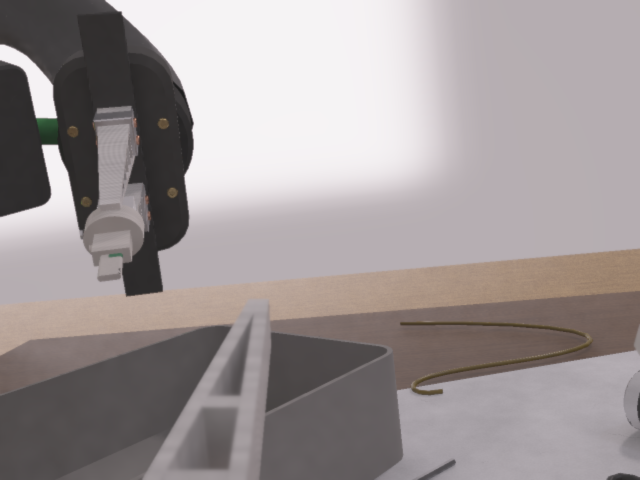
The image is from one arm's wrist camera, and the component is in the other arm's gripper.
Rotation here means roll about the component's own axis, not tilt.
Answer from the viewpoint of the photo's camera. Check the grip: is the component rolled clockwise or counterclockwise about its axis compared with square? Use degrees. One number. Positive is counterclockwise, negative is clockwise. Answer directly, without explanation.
0
